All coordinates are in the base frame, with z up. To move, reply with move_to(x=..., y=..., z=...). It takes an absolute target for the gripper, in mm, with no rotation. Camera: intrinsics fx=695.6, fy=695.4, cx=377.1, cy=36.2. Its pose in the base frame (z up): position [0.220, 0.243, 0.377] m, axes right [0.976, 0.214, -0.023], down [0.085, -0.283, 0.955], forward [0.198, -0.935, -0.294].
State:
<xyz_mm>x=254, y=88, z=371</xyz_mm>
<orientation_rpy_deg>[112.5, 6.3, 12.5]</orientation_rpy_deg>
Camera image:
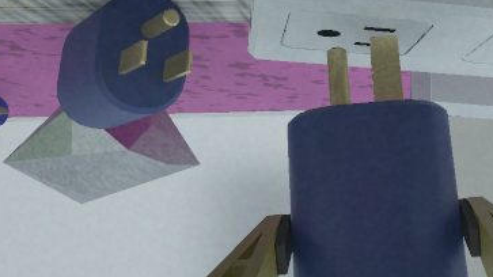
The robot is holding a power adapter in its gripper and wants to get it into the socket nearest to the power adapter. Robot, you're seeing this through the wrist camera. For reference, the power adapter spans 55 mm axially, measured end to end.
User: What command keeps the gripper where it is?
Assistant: move_to(x=254, y=88, z=371)
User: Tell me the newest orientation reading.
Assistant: [112.5, 6.3, 12.5]
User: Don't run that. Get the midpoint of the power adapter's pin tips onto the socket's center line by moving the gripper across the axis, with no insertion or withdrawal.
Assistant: move_to(x=252, y=86, z=371)
